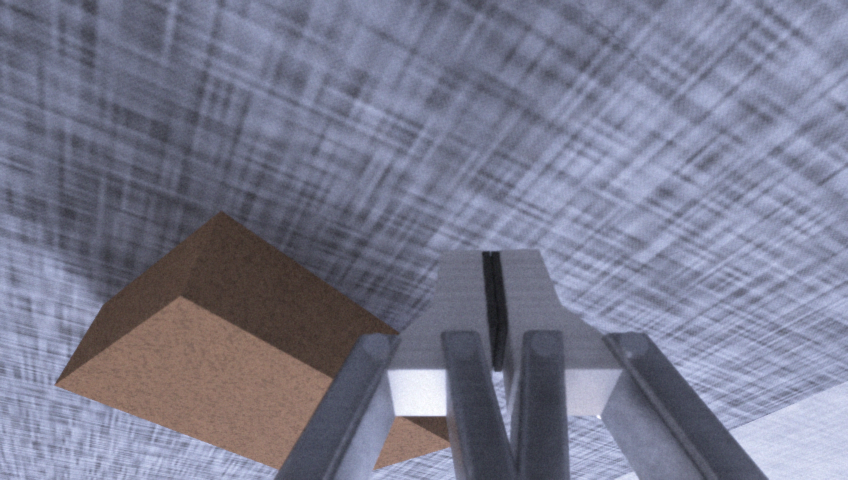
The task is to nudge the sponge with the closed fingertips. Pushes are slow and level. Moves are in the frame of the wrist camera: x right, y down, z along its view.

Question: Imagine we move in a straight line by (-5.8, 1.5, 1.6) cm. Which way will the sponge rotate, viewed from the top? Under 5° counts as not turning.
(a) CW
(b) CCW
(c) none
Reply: b

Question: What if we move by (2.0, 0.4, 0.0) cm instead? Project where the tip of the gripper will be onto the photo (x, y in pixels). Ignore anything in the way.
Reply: (578, 292)
